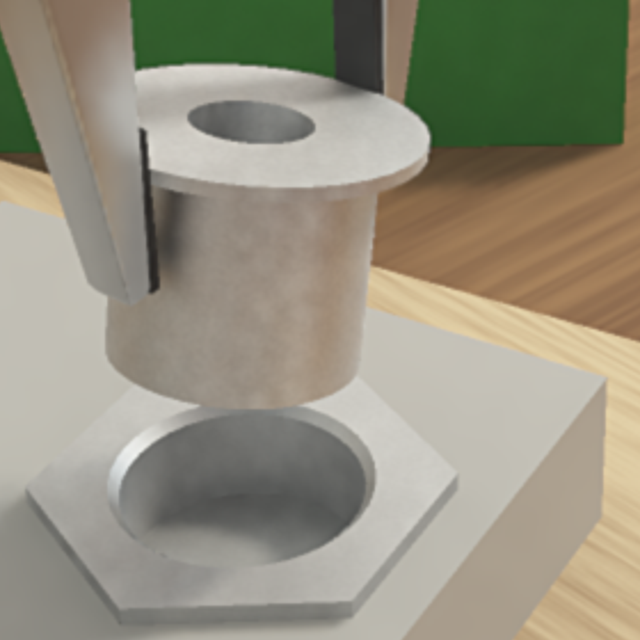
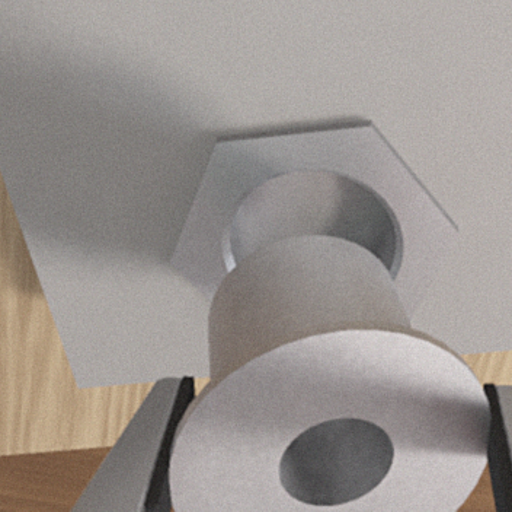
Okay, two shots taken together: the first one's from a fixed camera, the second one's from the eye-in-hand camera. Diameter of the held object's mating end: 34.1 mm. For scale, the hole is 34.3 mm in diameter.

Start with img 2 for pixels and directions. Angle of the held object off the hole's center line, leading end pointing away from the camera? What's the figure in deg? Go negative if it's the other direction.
2
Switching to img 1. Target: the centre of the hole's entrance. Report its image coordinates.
(242, 479)
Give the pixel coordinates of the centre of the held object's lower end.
(233, 351)
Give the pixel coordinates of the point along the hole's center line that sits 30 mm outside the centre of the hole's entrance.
(230, 299)
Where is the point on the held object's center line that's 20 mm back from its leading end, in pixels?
(244, 212)
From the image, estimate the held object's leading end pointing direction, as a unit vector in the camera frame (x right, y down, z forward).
[-0.11, 0.92, 0.37]
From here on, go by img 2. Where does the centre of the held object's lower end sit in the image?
(304, 317)
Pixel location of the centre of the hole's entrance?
(312, 248)
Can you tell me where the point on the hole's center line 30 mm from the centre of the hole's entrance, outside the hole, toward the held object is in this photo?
(301, 350)
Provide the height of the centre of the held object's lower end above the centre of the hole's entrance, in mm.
21.6
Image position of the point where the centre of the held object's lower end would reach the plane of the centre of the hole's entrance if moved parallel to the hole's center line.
(312, 248)
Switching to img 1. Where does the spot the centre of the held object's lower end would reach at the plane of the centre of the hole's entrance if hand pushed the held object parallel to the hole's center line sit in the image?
(241, 479)
